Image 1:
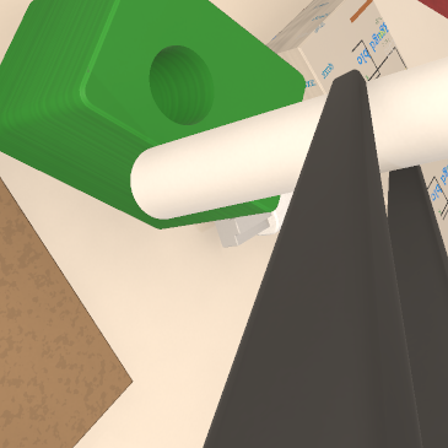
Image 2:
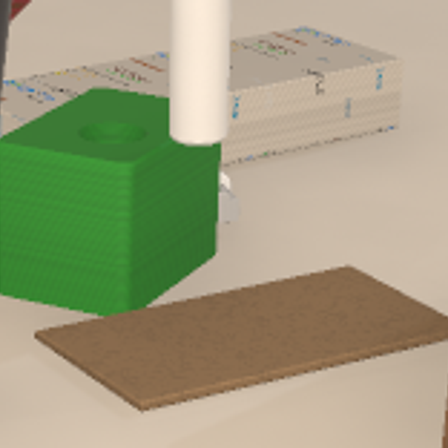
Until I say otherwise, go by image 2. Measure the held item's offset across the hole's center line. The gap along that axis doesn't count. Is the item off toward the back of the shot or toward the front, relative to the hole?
Toward the front
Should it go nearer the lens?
No
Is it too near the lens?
Yes
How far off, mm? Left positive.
-23.0 mm
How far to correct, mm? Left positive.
23.0 mm
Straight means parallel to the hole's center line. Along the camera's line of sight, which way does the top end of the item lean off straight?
Toward the camera
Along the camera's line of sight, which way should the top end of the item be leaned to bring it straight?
Away from the camera
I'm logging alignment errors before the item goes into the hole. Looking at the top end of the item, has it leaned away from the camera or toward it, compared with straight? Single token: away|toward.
toward
